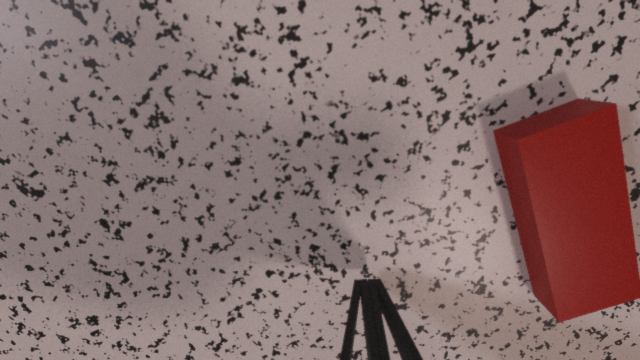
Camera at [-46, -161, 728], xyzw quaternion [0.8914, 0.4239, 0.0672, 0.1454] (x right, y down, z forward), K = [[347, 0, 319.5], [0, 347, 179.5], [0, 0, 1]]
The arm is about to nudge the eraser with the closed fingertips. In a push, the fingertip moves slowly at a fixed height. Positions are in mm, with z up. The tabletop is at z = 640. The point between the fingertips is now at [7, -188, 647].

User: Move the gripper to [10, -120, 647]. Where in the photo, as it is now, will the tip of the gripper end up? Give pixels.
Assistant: [603, 140]

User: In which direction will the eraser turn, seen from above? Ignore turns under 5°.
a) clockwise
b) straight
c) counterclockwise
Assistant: a

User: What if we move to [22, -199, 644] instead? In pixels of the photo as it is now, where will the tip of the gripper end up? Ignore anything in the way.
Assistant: [366, 330]

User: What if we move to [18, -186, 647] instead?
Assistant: [394, 307]
